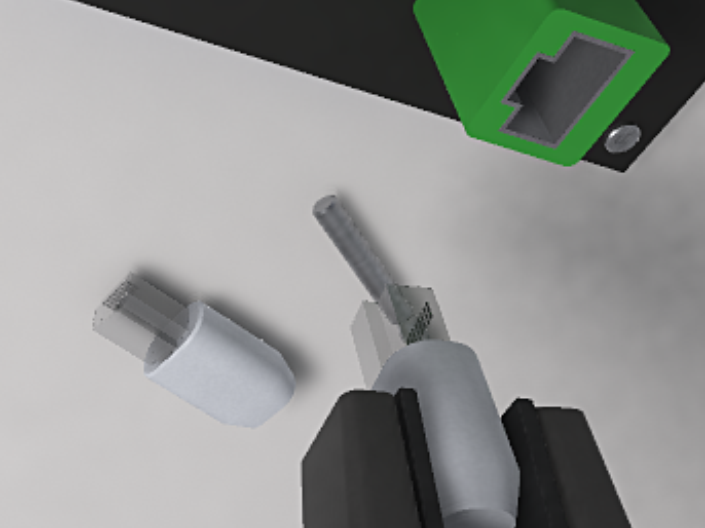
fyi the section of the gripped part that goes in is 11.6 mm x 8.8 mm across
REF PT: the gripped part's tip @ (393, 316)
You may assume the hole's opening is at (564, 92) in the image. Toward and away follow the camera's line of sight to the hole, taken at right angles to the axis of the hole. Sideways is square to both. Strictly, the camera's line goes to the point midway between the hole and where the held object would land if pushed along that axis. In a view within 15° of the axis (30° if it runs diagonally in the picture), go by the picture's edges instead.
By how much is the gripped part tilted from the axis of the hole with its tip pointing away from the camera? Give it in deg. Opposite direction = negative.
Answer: 0
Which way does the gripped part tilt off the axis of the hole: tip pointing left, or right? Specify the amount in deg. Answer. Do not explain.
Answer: 0 degrees
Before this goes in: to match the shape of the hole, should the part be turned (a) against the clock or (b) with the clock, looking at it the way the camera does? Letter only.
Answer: b
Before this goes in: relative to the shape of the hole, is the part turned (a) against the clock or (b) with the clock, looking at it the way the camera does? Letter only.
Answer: a
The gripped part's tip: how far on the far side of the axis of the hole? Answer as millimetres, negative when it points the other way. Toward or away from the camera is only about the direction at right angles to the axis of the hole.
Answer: 21.5
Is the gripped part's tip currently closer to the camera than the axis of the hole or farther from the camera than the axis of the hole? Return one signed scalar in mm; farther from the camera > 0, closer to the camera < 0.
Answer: 21.5
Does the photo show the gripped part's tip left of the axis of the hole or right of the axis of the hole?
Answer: Left
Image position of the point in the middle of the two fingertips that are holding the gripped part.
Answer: (434, 433)
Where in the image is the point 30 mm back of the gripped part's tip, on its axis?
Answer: (440, 471)
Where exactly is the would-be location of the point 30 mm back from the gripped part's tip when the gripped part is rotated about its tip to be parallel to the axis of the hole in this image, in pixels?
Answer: (439, 472)
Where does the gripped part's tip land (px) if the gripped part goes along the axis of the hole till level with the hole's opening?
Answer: (390, 307)
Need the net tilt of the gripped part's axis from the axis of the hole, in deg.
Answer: 0 degrees
